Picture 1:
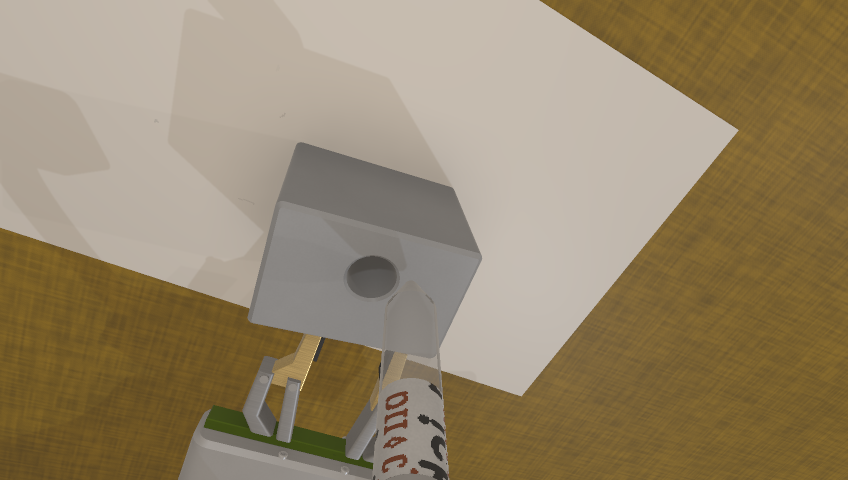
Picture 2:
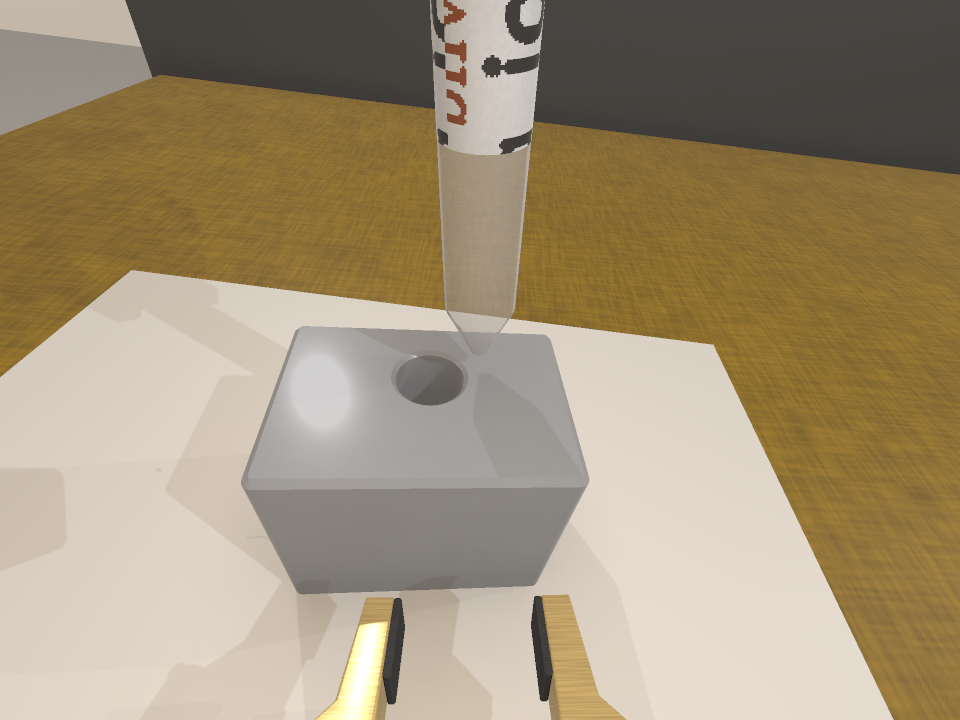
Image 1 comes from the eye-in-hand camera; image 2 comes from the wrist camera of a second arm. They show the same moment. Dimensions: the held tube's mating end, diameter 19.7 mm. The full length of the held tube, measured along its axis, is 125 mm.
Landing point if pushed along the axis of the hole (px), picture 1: (409, 276)
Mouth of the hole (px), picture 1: (371, 279)
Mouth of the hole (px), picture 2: (430, 376)
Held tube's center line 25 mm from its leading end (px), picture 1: (410, 324)
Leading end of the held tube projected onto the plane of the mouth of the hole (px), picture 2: (476, 364)

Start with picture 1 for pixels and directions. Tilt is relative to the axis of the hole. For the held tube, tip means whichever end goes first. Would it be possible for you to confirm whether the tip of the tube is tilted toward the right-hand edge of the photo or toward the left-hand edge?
It is tilted toward the right-hand edge.

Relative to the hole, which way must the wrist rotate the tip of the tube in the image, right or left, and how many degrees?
Left, 5 degrees
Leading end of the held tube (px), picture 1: (410, 285)
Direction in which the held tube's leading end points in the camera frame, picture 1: [-0.02, -0.49, 0.87]
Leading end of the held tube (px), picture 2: (478, 349)
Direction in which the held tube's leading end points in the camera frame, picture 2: [-0.02, 0.70, 0.71]
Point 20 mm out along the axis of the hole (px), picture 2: (432, 326)
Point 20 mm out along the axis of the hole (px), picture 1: (373, 308)
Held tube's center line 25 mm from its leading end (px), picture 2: (480, 283)
